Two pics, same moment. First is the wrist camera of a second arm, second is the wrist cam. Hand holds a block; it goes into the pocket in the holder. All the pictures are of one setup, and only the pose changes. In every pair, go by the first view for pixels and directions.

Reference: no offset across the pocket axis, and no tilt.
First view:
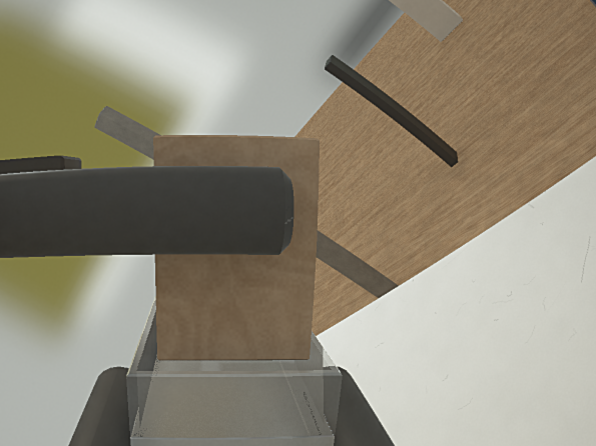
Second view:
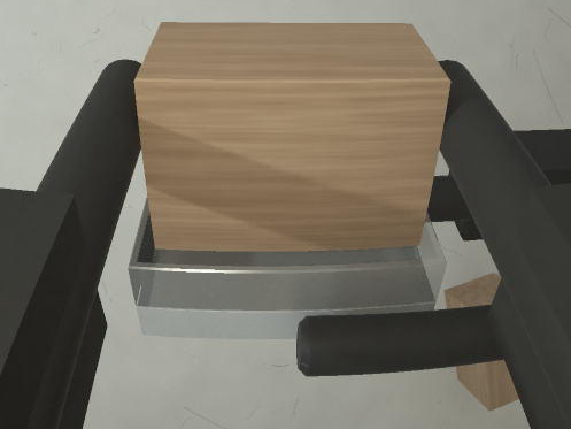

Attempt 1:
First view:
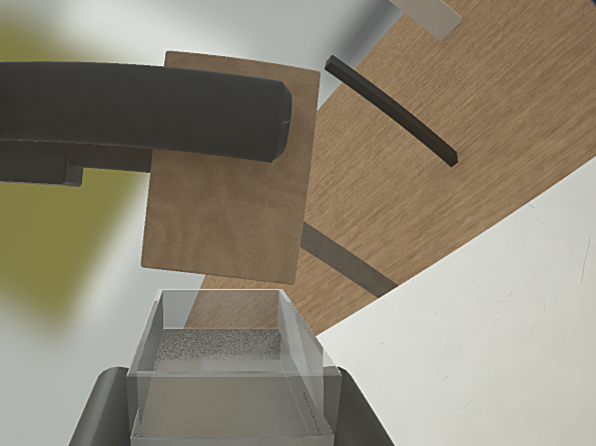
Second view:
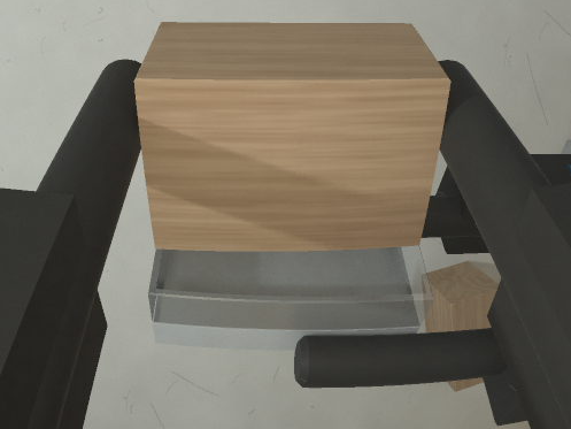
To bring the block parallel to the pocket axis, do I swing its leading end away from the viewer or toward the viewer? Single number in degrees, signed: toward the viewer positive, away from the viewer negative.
-4
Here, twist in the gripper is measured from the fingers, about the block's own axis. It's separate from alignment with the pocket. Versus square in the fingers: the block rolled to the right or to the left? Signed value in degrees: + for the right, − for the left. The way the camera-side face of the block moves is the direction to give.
0
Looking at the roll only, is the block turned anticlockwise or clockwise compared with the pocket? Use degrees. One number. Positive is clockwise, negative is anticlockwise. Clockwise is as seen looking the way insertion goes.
0
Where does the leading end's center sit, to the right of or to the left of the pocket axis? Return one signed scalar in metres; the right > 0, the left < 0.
-0.0033
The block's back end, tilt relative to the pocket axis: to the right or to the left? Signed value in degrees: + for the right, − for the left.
7
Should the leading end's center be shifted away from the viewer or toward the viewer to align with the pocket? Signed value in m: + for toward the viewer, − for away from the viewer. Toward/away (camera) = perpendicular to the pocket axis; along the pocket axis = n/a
0.0026
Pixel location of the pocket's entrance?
(226, 320)
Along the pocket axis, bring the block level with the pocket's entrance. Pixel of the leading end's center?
(213, 316)
